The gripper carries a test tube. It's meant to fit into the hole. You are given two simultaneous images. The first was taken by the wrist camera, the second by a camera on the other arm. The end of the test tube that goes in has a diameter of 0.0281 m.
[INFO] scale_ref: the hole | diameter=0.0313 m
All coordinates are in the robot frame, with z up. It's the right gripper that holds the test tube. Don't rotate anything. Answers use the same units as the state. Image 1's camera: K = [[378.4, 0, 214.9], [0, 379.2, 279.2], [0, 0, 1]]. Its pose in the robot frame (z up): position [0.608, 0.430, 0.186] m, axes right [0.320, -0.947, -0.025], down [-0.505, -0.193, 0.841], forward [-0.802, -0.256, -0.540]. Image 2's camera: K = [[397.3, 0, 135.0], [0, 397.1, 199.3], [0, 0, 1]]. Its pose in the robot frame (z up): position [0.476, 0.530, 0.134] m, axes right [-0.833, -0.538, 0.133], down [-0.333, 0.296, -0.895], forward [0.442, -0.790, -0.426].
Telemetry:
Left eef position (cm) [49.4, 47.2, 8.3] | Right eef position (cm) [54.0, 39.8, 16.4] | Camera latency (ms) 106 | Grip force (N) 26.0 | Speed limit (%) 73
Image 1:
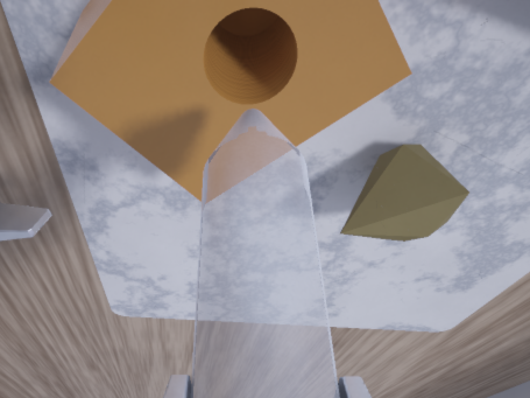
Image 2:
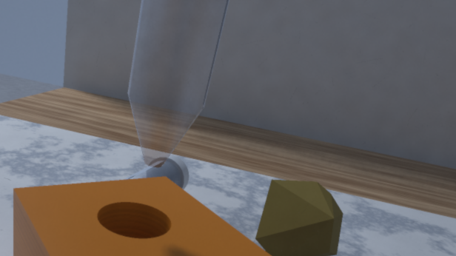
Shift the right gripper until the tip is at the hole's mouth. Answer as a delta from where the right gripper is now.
[0.4, 0.2, -2.5]
